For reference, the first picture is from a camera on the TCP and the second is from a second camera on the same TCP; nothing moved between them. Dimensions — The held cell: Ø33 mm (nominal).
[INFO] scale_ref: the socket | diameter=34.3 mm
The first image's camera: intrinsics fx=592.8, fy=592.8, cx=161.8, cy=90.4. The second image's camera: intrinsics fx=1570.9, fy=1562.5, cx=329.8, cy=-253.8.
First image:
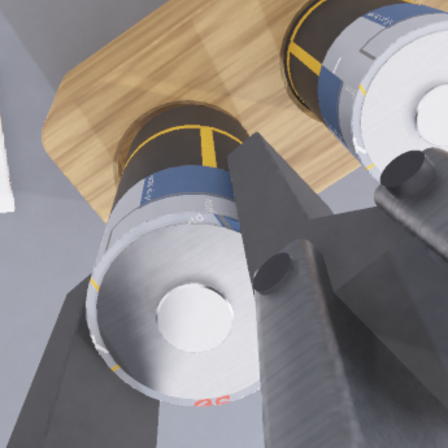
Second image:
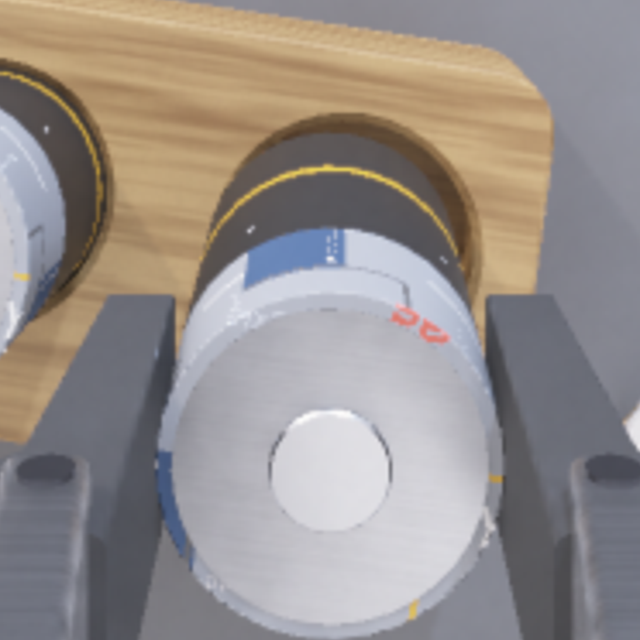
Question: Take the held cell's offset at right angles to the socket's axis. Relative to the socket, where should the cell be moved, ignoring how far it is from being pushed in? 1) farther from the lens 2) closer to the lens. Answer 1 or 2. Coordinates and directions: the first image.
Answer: 1

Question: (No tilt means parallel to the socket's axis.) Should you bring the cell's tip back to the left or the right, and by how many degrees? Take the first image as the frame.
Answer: The left, 5°

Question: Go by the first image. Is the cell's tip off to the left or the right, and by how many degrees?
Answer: The right, 5°

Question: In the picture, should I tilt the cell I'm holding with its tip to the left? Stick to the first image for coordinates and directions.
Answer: Yes

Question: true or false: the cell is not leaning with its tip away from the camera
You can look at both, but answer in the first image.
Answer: false

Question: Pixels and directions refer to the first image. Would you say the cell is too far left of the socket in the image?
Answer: No

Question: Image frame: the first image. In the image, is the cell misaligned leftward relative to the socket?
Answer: No
